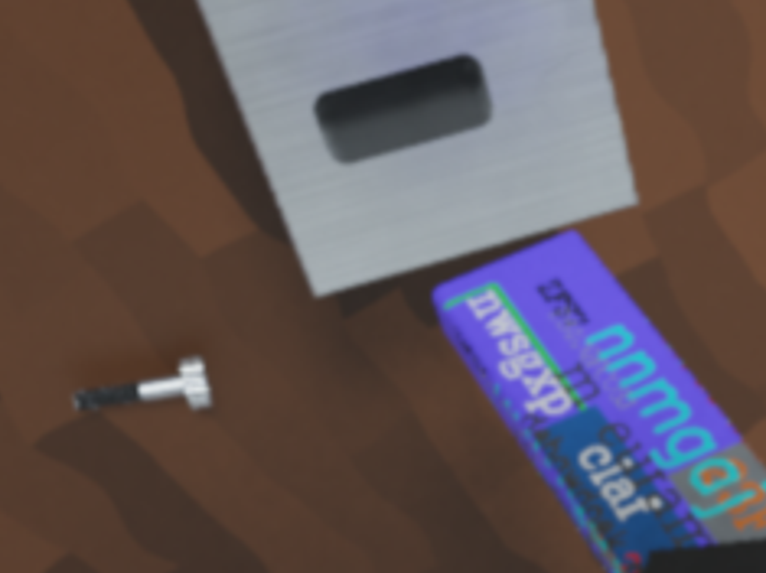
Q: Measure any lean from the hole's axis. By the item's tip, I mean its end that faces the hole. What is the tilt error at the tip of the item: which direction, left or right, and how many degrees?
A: Left, 11°
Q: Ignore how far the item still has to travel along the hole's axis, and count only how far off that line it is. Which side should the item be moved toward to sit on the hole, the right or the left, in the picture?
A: left
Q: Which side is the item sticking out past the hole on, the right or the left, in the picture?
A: right
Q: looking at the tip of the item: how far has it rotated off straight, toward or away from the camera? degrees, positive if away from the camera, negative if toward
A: -10°
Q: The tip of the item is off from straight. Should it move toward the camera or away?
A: away
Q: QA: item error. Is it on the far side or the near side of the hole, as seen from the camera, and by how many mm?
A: Far side, 10.3 mm
